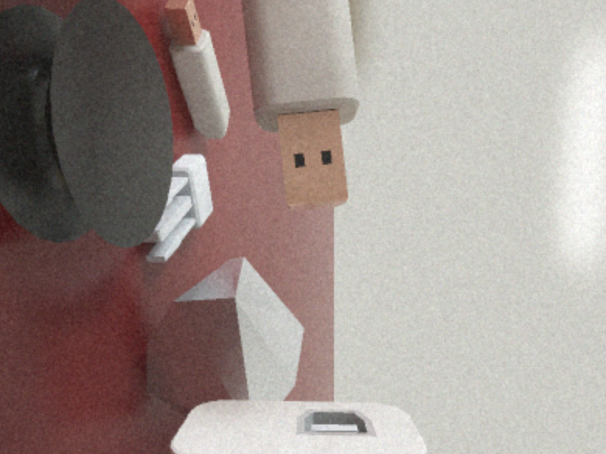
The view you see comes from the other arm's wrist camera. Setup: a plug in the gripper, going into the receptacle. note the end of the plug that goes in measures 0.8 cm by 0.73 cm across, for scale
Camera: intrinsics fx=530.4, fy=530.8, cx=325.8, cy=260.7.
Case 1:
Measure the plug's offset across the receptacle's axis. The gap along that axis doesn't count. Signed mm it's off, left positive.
3 mm

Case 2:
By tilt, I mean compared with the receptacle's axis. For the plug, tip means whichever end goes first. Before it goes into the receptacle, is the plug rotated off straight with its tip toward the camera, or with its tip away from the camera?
It's rotated with its tip toward the camera.

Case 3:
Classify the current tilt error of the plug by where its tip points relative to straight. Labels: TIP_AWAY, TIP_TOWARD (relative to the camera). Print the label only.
TIP_TOWARD

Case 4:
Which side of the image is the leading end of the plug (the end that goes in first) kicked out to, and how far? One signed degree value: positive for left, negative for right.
-8°

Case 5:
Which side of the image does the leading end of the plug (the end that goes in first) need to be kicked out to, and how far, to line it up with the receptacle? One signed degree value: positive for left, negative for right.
8°

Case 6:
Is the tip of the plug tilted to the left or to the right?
The tip is tilted to the right.
